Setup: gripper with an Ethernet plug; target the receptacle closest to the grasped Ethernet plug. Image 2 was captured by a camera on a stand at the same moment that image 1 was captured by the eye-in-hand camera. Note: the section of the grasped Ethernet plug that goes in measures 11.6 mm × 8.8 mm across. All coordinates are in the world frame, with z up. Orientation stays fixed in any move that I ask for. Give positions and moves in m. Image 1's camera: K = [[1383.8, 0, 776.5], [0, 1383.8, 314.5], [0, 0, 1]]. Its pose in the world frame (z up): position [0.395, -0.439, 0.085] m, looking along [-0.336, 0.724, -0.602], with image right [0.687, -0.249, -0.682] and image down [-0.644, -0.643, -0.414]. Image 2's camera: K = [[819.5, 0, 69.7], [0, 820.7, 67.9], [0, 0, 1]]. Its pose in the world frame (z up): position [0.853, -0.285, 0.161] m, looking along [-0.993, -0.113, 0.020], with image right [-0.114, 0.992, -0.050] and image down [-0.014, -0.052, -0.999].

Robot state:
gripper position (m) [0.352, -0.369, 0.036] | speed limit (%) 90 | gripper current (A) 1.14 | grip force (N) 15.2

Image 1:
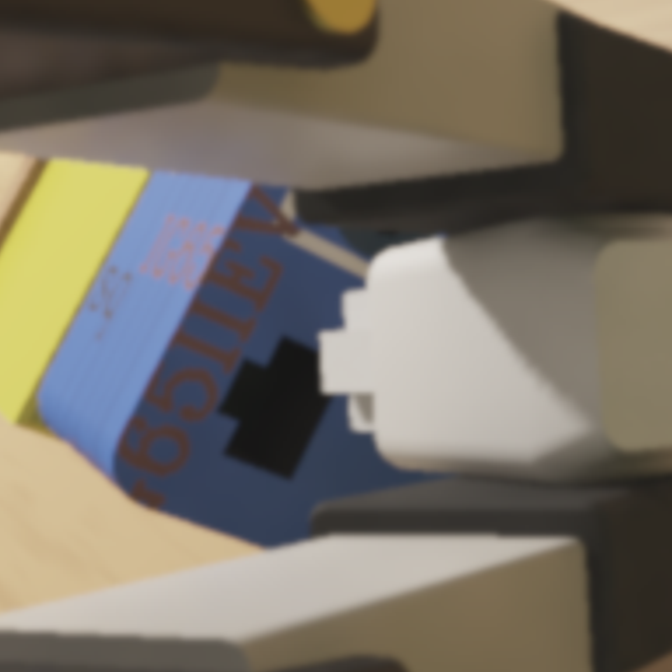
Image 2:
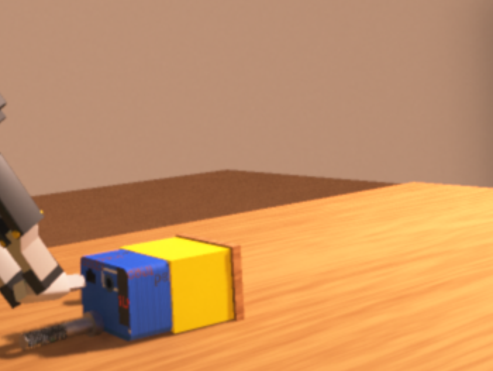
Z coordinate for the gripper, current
0.036

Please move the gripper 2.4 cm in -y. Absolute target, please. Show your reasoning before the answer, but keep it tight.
Now at [0.352, -0.369, 0.036]
Move by [0.000, -0.024, 0.000]
x: 0.352 + 0.000 = 0.352
y: -0.369 - 0.024 = -0.393
z: 0.036 + 0.000 = 0.036
Final answer: [0.352, -0.393, 0.036]
